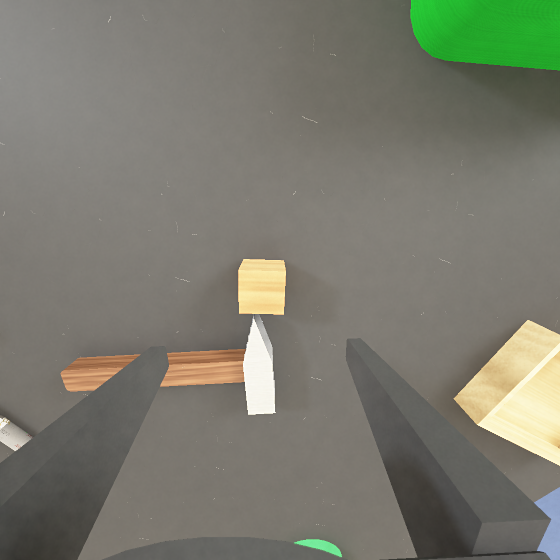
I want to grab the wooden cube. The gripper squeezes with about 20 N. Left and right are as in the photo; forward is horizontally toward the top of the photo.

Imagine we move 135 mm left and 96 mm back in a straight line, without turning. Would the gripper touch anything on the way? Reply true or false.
false
